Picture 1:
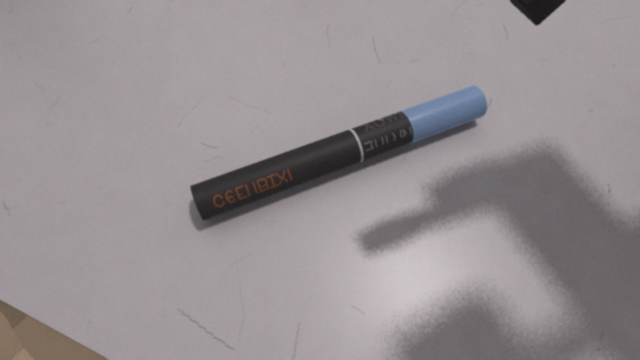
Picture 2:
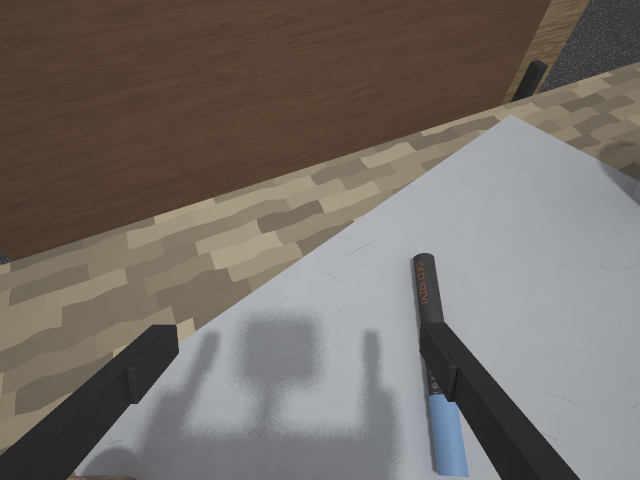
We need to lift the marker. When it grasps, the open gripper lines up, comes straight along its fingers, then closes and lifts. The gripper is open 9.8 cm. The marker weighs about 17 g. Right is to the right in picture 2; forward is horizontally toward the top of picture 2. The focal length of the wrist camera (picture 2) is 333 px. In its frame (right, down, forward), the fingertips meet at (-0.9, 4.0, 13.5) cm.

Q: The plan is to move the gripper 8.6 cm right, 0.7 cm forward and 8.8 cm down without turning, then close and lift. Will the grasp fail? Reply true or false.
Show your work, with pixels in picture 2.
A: Open fingertips: (366, 372) and (521, 371)
Their height above the table: 1.2 cm
Way in: clear.
The fingers overlap it by 1.3 cm from their tips.
Width at the pads: 1.5 cm
Once gripped, the pads press on it head-on.
Weight: about 17 g
Center of mass: (435, 348)
The pads can hold that.
Answer: false
